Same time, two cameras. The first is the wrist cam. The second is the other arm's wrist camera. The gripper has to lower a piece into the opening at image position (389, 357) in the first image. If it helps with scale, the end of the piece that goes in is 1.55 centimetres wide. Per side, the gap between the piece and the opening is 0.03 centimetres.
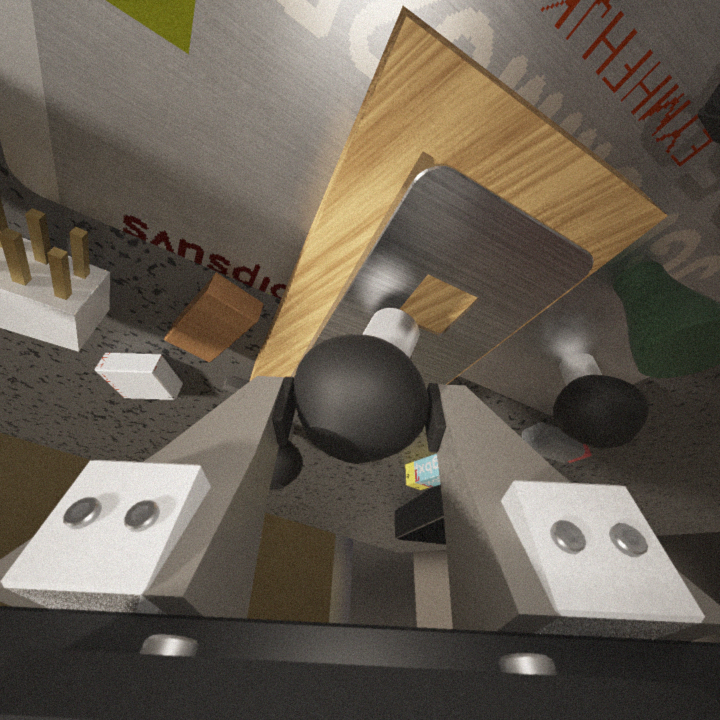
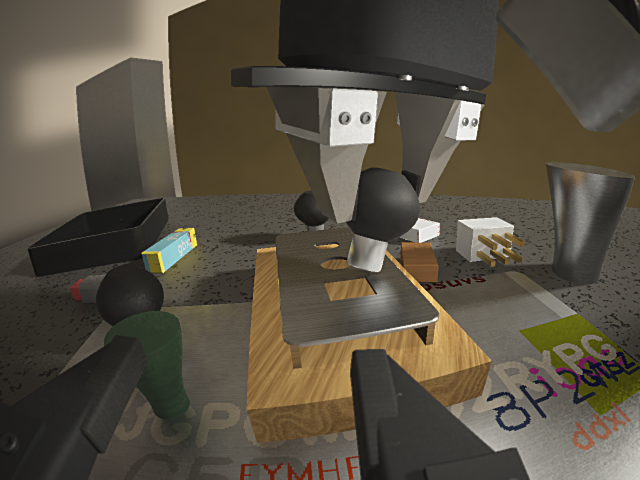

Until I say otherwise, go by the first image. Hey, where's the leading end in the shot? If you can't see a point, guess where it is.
(395, 326)
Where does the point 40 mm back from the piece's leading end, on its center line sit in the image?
(339, 436)
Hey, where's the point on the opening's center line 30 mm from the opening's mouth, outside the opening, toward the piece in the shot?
(390, 432)
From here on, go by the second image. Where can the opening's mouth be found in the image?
(336, 262)
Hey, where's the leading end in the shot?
(363, 266)
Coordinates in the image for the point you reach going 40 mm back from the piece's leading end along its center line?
(385, 178)
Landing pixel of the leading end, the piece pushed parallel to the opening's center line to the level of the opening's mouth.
(363, 275)
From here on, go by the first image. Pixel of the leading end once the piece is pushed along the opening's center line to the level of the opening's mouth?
(395, 316)
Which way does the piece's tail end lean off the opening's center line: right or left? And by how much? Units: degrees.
left, 21°
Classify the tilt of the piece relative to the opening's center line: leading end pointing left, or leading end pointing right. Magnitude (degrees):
right, 21°
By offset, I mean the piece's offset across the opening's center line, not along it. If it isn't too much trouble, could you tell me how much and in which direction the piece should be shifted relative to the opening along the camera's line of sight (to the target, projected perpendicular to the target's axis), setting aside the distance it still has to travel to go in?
20.5 mm away from the camera
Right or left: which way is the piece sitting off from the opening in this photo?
right
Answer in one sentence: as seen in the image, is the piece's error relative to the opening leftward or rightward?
Its error is rightward.
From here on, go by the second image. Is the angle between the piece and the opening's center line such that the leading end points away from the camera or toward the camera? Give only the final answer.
toward
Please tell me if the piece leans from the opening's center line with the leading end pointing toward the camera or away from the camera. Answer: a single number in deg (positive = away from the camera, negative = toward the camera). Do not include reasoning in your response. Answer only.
-14
